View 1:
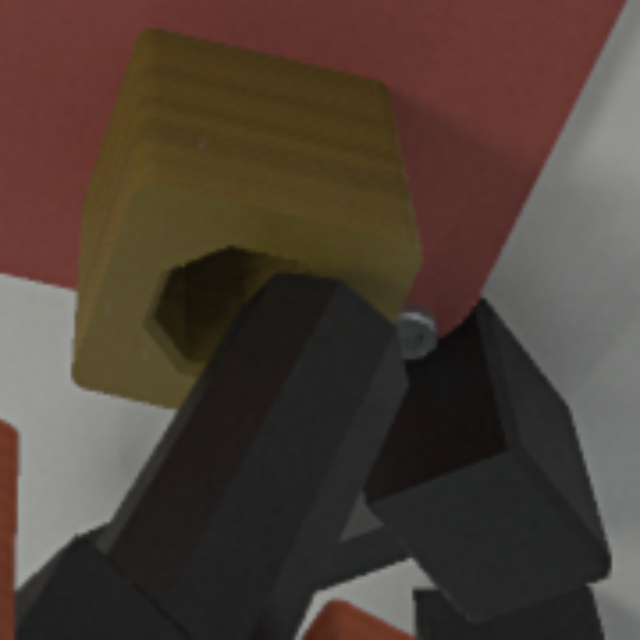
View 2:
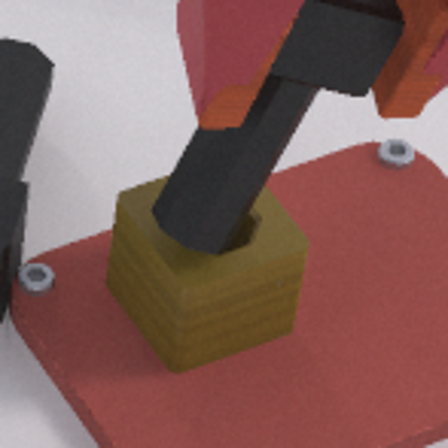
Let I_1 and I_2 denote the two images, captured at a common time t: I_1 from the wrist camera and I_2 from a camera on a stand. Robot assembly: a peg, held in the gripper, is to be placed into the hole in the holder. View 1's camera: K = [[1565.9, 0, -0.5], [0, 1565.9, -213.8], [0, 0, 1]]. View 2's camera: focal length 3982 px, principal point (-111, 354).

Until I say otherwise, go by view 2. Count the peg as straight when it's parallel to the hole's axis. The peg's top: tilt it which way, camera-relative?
Toward the camera.
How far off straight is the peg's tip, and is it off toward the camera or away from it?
17°, toward the camera
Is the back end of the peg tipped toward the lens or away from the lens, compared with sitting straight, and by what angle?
Away from the lens, 17°
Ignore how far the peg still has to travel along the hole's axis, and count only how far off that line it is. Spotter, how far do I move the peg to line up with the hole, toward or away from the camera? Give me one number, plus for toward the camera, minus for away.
-5 mm
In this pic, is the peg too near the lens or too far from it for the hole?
Too near
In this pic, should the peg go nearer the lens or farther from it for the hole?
Farther
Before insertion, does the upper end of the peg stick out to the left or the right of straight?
right
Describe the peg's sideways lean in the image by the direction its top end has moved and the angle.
Right, 18°
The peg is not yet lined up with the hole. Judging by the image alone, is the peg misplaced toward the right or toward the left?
Toward the left
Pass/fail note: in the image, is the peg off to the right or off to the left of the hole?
Off to the left
